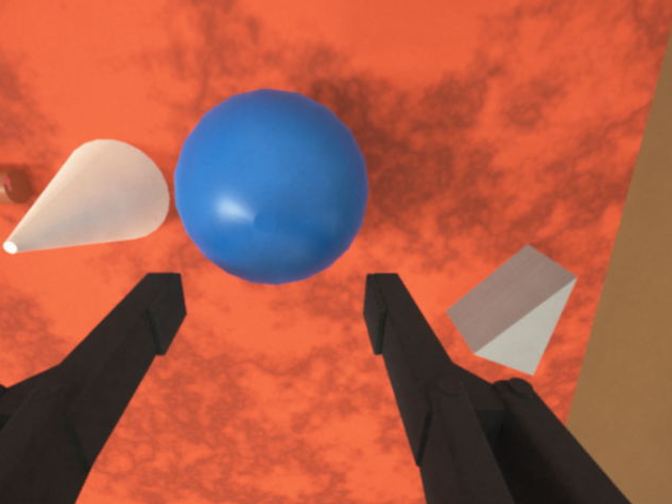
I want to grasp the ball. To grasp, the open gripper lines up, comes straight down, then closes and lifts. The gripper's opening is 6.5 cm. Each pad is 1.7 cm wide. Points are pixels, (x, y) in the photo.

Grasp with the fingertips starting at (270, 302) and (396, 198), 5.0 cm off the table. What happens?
It slips out as the fingers close.
